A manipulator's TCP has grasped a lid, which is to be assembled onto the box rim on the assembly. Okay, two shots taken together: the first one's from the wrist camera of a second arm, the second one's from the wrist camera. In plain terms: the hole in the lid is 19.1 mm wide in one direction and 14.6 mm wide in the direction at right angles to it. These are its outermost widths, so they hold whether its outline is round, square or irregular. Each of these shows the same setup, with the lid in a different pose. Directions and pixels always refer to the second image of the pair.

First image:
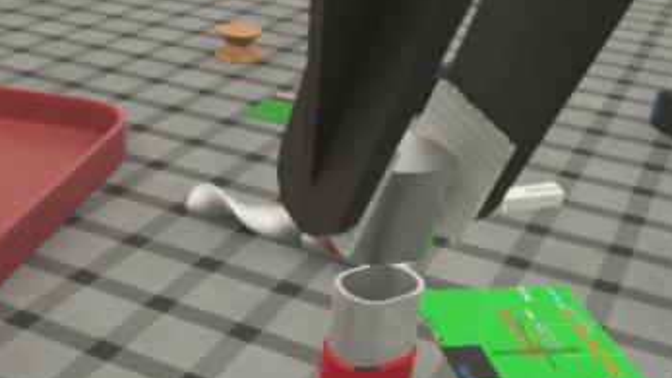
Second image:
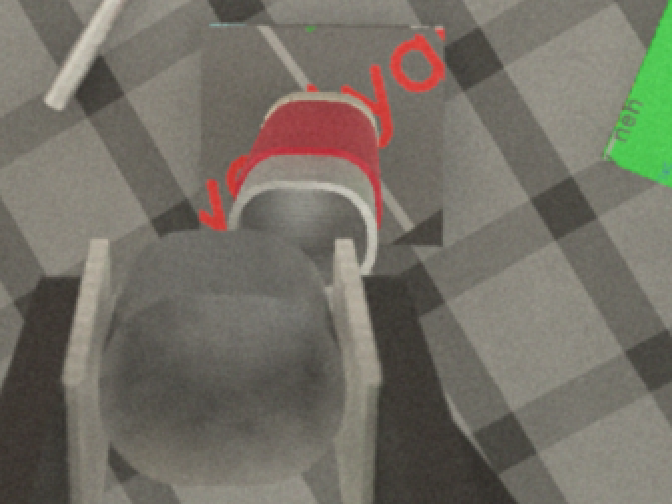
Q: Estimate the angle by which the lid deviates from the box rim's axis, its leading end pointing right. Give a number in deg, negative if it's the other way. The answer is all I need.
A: -7.9
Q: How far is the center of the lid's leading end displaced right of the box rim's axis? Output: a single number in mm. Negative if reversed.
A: -6.3
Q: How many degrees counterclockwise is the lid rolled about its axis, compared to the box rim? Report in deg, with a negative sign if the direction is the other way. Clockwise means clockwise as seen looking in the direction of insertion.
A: 0.0
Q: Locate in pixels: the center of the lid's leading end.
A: (221, 310)

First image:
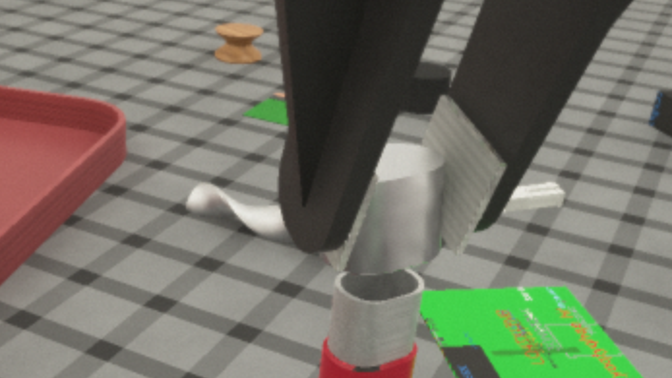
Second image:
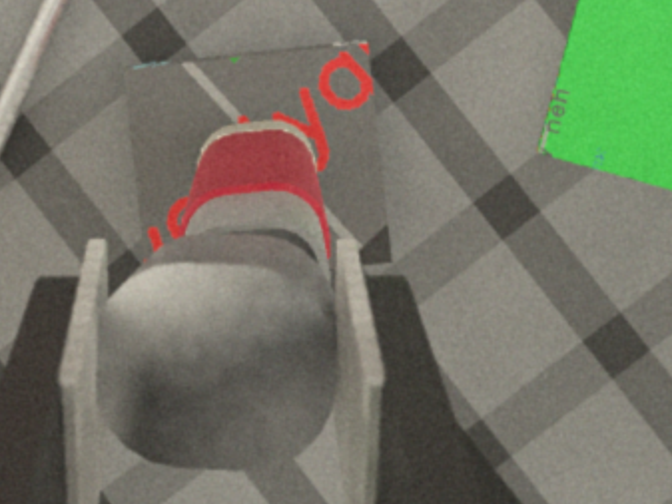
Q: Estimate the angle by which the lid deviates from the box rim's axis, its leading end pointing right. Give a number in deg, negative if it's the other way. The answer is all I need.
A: 4.2
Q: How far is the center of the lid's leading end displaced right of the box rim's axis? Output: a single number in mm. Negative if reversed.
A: -2.0
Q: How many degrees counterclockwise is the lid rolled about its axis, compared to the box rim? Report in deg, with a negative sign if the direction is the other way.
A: -6.5
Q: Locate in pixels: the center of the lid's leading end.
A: (231, 319)

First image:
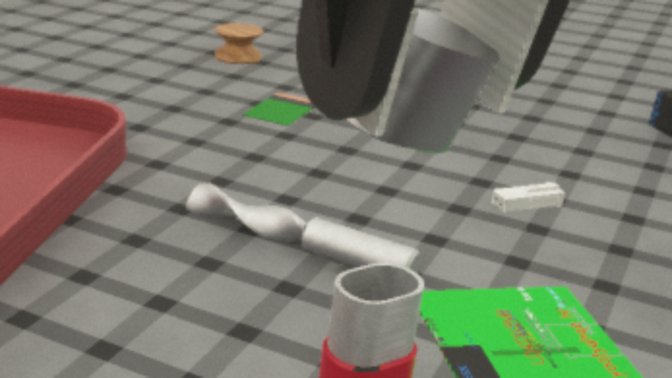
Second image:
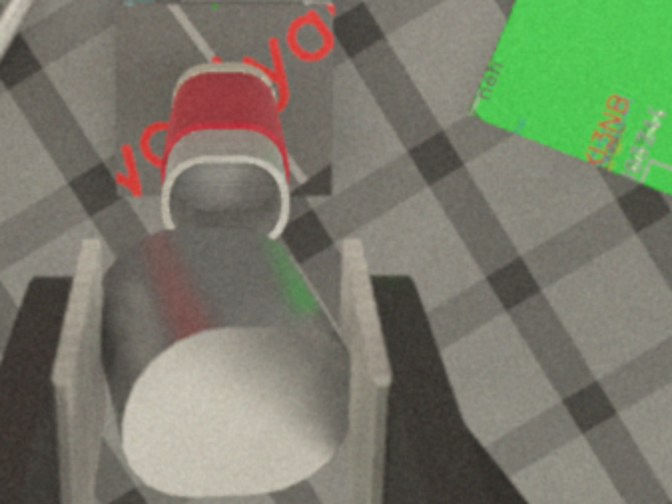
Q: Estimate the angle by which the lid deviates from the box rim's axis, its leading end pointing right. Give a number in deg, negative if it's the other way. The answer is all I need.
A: -15.4
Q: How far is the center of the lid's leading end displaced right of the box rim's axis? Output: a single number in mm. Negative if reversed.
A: -2.9
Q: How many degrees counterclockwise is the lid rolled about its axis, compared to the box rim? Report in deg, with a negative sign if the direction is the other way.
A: -9.8
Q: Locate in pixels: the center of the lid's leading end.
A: (198, 301)
